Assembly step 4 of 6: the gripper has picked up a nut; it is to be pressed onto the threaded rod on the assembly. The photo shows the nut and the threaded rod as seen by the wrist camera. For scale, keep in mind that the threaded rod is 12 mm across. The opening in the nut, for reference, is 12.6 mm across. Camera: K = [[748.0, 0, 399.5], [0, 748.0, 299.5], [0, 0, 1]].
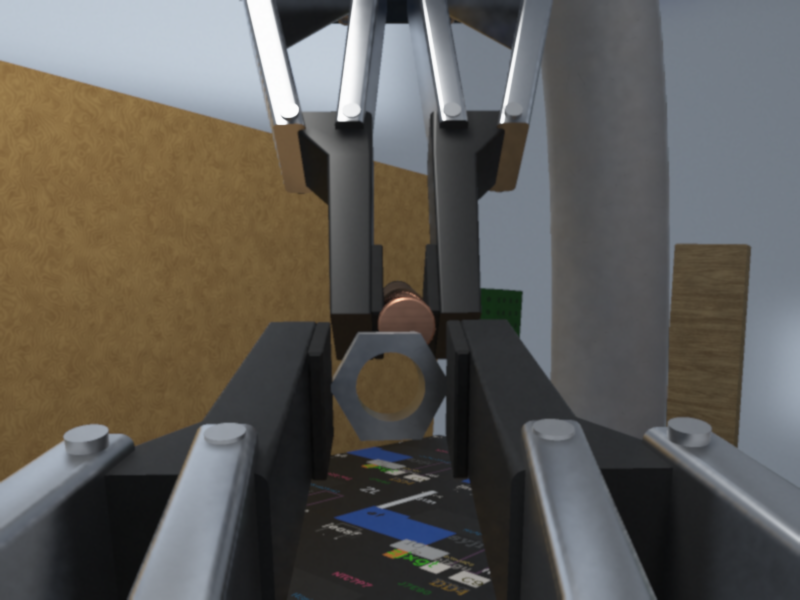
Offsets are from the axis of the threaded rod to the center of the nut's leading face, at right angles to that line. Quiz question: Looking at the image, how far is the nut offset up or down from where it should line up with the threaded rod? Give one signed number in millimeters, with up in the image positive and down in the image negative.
-10 mm
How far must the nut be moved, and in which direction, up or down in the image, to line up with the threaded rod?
10 mm up
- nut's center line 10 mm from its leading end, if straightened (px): [386, 389]
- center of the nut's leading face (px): [387, 381]
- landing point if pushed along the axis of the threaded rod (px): [387, 375]
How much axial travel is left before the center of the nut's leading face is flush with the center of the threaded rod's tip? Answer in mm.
Hard to tell from nearly end-on: about 0 to 15 mm. A look from the side would help.
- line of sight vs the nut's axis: 7°
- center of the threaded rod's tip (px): [406, 326]
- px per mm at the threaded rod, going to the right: 4.9
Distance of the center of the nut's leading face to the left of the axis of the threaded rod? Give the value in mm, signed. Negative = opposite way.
4
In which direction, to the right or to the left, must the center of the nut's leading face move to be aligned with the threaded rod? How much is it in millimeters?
right, 4 mm
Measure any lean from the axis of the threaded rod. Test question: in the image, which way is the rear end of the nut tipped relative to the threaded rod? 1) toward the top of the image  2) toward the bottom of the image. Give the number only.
1
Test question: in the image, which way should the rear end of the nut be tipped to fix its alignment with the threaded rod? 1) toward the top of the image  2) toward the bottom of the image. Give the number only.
2
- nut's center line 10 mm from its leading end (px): [390, 386]
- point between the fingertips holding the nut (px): [389, 379]
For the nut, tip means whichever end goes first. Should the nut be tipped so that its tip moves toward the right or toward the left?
Its tip should move toward the right.
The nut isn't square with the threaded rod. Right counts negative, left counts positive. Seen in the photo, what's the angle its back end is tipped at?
-4°
